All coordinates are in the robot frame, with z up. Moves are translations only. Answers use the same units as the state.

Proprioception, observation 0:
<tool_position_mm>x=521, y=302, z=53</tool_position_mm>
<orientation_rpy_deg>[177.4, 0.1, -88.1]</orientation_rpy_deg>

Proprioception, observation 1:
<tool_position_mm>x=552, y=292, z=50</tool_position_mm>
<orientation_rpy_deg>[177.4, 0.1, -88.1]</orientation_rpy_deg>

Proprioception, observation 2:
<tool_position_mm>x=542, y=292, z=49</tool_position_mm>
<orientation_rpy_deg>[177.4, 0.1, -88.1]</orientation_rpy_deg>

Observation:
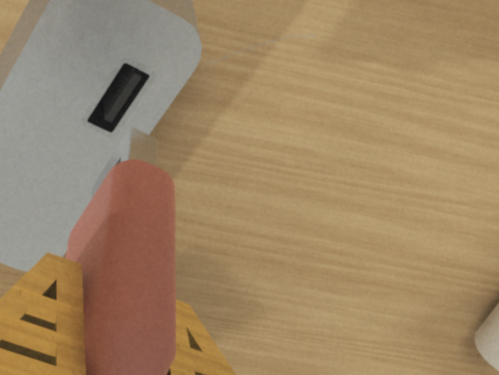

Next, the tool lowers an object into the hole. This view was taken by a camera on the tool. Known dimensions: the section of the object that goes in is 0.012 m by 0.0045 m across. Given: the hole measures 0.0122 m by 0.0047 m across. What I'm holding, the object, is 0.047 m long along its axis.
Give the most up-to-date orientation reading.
[177.4, 0.1, -88.1]
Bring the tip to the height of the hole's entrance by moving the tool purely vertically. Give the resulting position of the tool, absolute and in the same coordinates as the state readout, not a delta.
x=542, y=292, z=32
